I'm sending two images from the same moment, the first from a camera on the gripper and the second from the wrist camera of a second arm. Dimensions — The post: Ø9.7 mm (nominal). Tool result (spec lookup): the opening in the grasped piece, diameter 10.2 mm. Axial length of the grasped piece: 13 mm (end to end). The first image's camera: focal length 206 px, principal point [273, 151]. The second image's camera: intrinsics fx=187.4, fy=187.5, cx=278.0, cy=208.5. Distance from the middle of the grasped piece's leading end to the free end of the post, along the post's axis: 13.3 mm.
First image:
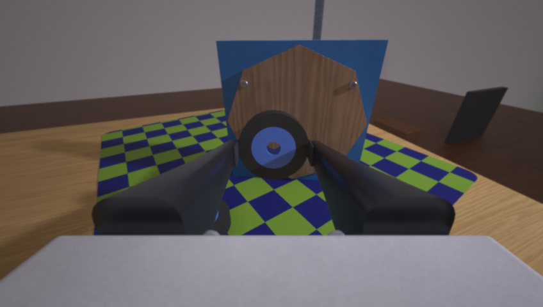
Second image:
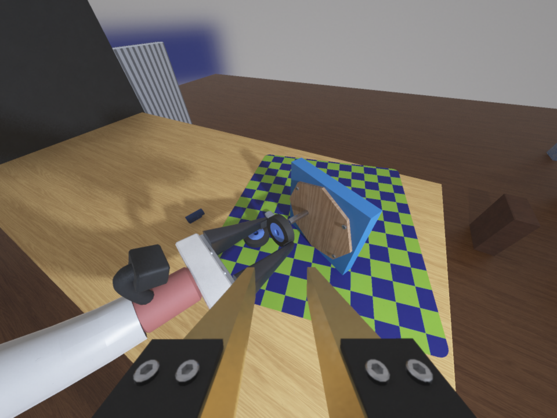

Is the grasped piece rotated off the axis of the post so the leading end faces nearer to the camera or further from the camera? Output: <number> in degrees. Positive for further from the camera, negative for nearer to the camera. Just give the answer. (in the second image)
9.2
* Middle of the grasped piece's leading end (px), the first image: [273, 142]
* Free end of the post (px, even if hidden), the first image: [269, 133]
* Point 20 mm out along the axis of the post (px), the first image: [267, 144]
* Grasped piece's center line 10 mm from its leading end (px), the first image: [273, 147]
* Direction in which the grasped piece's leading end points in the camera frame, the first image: [0.00, -0.37, 0.93]
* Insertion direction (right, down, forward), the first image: [0.09, -0.49, 0.87]
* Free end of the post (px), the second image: [288, 222]
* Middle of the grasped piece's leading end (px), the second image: [283, 228]
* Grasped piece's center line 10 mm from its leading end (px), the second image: [278, 231]
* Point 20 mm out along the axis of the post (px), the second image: [278, 228]
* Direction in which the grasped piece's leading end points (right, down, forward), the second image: [0.76, -0.38, 0.52]
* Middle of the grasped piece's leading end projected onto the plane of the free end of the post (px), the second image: [290, 224]
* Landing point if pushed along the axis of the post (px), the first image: [274, 135]
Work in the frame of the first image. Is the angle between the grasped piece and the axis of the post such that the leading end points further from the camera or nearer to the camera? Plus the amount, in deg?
8.6 deg further
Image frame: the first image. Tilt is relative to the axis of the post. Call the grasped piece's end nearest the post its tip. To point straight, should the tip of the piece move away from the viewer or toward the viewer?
toward
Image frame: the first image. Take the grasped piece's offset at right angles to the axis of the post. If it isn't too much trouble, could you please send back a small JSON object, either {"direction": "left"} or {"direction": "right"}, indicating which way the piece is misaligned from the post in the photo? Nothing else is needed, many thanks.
{"direction": "right"}
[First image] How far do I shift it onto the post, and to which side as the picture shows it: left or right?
4.3 mm to the left
